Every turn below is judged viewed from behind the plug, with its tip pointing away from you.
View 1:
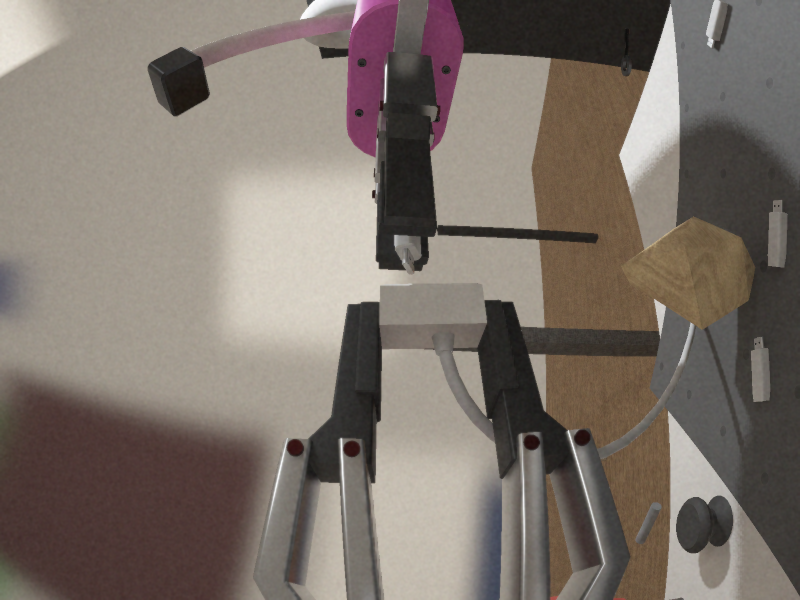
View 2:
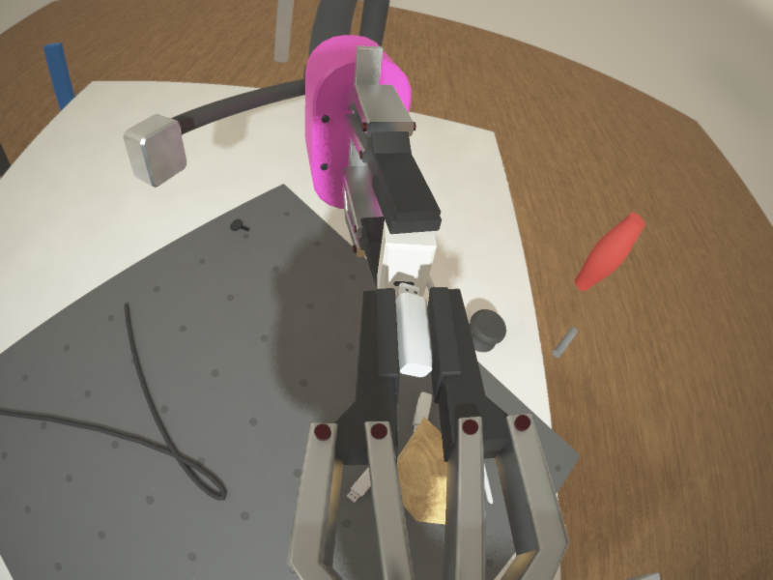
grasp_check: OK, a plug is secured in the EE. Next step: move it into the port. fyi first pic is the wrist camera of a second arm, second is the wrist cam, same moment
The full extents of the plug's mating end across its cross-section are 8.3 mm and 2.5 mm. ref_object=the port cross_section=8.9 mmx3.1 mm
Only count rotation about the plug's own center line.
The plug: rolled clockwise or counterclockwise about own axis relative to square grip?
clockwise
